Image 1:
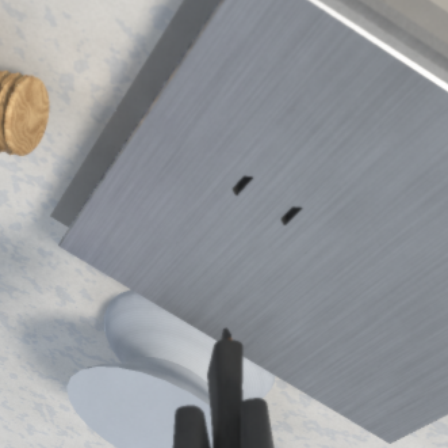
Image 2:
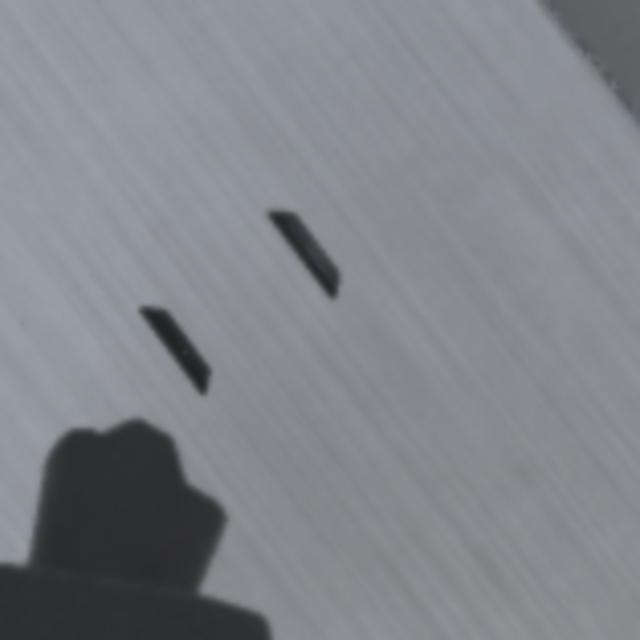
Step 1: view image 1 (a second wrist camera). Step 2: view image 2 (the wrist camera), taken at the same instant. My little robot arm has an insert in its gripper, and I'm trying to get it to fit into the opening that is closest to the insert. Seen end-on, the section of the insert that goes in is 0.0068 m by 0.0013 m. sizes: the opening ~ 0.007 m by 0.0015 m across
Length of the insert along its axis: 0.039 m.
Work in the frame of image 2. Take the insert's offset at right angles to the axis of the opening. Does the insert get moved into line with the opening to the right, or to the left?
left
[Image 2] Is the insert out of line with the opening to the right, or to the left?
right
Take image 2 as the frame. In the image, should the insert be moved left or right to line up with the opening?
Left
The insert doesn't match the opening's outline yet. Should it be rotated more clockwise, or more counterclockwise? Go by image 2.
It should be rotated more clockwise.
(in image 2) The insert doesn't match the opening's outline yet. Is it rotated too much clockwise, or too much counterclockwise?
It's rotated too much counterclockwise.
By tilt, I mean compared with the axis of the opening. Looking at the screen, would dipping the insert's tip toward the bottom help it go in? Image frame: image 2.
Yes
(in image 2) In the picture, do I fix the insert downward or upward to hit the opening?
Fix it downward in the picture.
